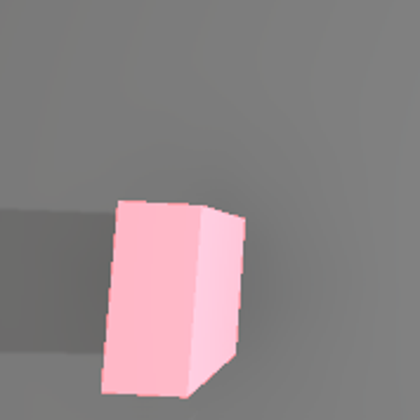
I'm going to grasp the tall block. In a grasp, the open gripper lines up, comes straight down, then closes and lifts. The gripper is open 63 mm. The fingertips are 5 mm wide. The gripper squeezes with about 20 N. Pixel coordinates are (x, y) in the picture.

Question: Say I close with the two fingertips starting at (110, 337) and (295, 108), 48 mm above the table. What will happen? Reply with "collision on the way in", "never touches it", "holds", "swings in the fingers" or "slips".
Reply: slips
